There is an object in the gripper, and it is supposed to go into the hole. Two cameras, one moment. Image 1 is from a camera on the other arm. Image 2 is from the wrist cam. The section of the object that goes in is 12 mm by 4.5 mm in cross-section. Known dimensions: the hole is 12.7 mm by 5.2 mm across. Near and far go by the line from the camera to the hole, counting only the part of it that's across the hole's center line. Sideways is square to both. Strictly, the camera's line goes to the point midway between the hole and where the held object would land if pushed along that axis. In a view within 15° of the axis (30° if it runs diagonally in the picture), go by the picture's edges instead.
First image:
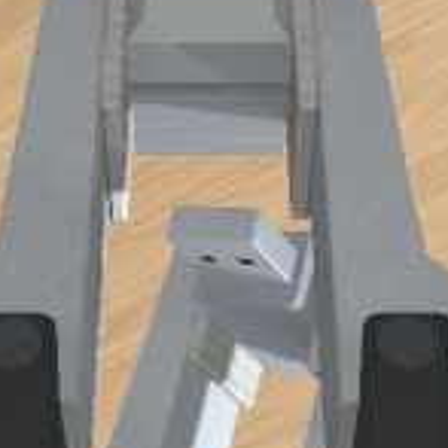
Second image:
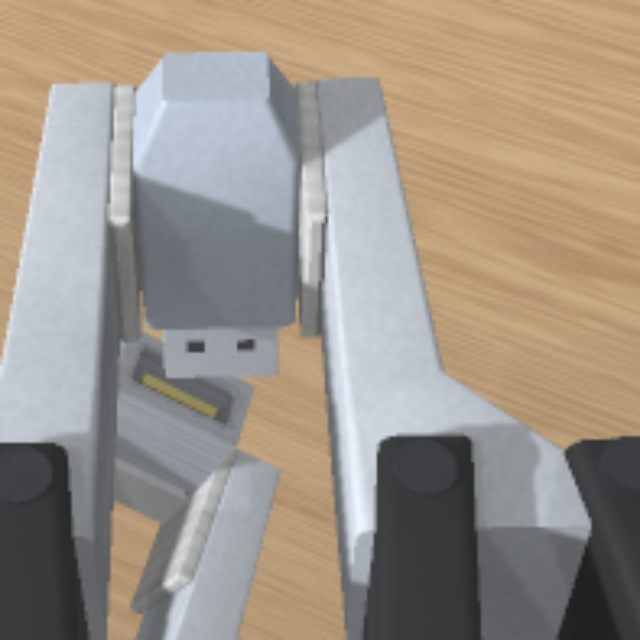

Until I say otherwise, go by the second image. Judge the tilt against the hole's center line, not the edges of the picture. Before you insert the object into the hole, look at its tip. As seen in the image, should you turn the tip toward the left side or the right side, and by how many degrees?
The left side, 23.3 degrees

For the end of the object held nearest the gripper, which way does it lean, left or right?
left

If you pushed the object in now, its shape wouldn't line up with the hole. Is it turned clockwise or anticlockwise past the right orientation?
It's turned anticlockwise past it.

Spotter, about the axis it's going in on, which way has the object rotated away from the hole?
Counterclockwise

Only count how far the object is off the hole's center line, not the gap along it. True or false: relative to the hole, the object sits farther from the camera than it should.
False

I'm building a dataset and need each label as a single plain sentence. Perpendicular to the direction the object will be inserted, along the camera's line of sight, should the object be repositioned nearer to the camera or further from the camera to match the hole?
It should be repositioned further from the camera.

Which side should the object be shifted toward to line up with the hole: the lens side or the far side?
the far side
